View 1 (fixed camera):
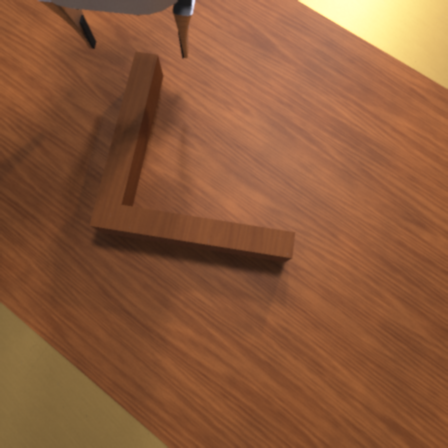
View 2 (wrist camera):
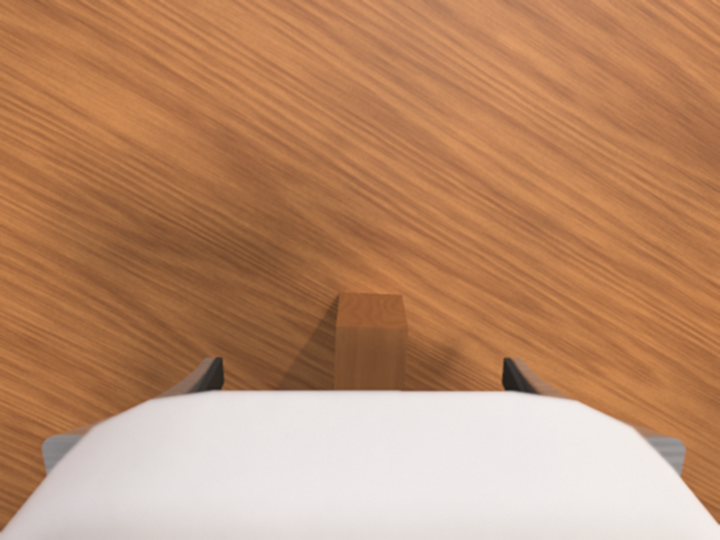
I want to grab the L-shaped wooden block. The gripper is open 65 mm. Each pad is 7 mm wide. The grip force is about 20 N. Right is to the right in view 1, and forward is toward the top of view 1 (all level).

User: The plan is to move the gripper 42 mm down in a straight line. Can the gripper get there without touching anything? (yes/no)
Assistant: no
